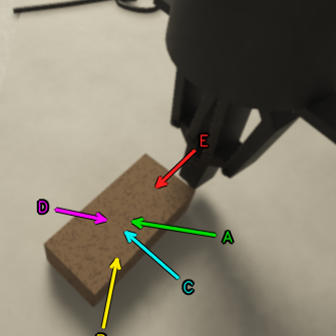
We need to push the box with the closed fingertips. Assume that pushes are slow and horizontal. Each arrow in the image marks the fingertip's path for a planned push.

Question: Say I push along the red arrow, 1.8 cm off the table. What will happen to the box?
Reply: It slides along with almost no turn.
